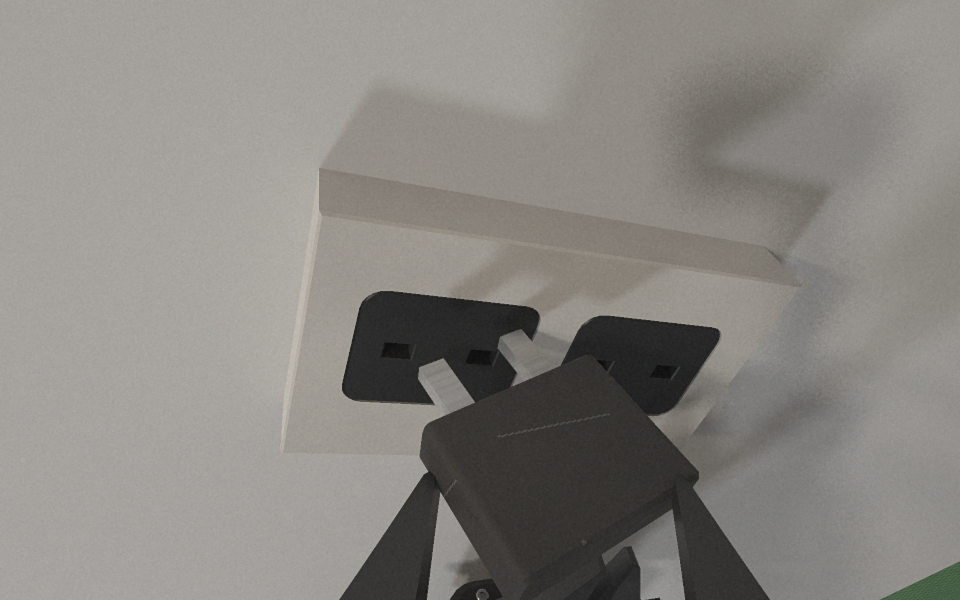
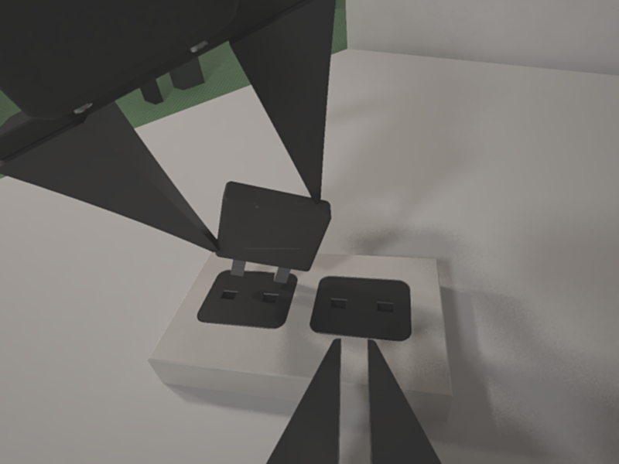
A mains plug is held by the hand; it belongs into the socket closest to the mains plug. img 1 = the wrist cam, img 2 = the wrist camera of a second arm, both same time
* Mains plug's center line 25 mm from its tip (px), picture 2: (267, 243)
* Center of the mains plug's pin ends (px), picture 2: (258, 276)
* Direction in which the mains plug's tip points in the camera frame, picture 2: [-0.26, 0.69, 0.67]
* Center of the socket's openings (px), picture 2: (248, 296)
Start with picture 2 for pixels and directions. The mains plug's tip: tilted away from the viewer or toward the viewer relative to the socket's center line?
Away
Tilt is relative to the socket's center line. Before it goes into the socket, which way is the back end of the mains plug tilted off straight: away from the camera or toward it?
The back end is tilted 13° toward the camera.
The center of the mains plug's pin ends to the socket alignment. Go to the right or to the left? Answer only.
Left
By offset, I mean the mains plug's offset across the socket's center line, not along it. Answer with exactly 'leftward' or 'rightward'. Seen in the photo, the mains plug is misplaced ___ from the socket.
rightward
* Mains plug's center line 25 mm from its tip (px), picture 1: (530, 431)
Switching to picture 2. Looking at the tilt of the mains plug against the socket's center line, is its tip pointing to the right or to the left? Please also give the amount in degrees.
18° left
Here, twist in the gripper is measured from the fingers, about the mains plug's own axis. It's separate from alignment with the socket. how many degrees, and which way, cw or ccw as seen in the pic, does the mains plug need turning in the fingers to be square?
16° ccw
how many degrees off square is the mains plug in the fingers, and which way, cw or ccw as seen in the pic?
16° cw
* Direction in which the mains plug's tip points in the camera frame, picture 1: [-0.53, -0.63, 0.57]
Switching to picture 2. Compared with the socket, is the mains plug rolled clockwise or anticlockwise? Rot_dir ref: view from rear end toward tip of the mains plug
Anticlockwise
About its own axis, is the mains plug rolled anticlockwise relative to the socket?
Yes
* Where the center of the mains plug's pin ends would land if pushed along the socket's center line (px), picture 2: (261, 285)
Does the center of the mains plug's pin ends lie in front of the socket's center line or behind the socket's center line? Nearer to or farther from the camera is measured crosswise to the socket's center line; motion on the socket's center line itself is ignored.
Behind
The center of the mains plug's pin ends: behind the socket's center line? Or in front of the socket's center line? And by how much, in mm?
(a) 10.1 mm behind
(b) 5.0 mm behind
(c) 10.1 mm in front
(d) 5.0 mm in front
b
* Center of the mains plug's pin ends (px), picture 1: (470, 351)
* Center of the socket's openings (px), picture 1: (441, 355)
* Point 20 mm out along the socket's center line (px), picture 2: (240, 268)
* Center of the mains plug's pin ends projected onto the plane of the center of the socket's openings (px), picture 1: (465, 333)
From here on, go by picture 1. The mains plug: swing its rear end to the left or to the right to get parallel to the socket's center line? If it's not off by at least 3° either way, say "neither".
Left
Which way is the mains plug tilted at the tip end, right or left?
Left
